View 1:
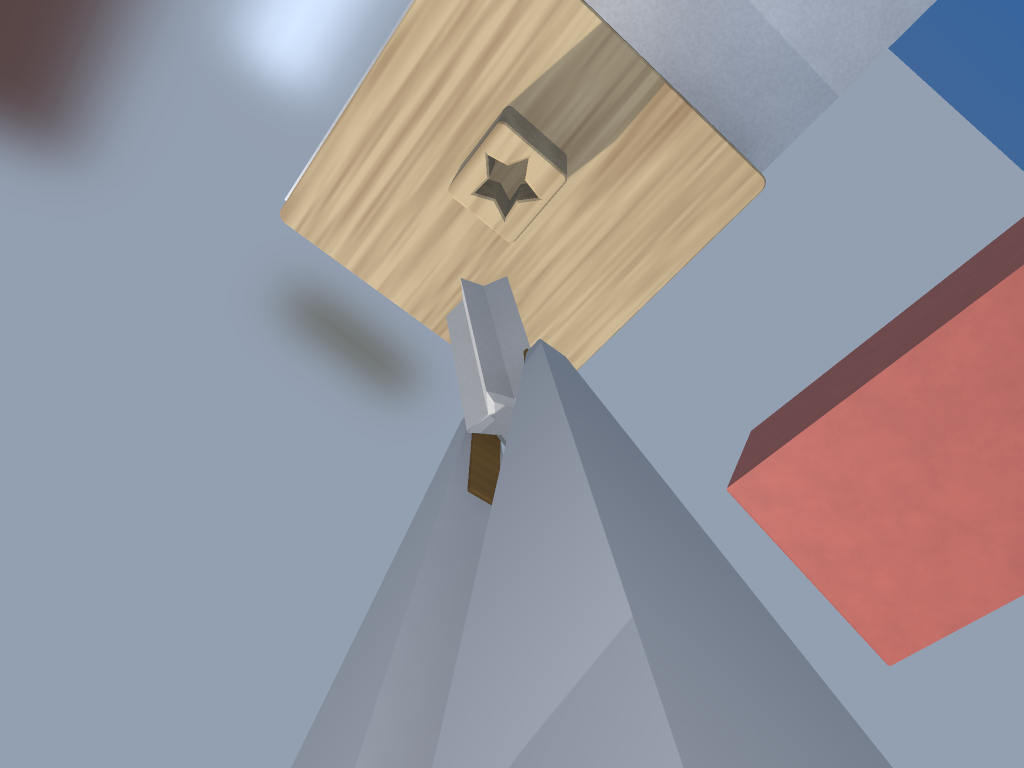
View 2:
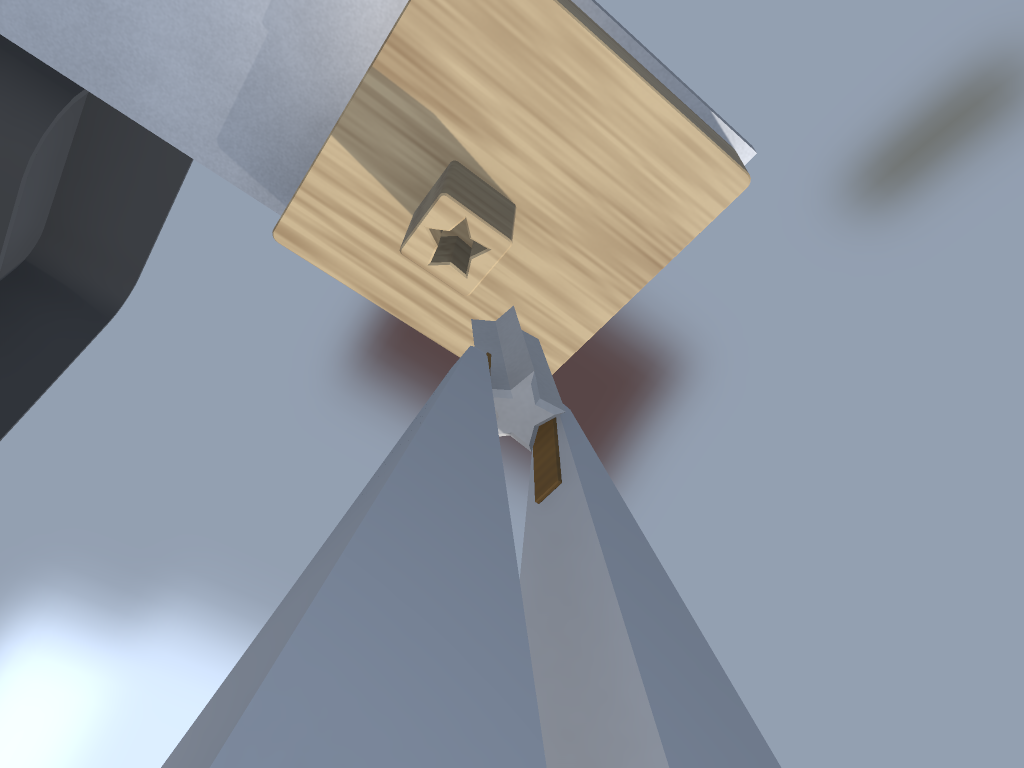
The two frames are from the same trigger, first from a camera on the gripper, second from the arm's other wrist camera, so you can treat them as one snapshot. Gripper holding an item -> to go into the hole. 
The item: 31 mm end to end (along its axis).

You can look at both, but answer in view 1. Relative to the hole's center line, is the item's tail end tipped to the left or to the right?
right

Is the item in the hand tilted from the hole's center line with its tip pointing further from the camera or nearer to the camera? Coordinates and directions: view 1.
nearer

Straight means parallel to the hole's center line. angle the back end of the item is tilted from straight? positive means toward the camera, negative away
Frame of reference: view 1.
-5°

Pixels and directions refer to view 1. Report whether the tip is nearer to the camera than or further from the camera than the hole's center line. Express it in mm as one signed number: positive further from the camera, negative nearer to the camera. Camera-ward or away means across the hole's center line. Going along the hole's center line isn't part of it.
11.7
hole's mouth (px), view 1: (506, 185)
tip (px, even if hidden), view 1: (482, 301)
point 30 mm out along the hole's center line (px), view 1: (492, 234)
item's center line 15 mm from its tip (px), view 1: (495, 354)
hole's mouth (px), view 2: (455, 247)
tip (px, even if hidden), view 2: (501, 338)
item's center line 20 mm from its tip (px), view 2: (511, 384)
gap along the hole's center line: 30.6 mm
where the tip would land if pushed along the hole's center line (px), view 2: (510, 256)
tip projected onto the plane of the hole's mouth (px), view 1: (497, 241)

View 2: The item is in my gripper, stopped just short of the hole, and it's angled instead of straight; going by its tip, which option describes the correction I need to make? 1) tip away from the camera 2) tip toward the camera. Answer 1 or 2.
2
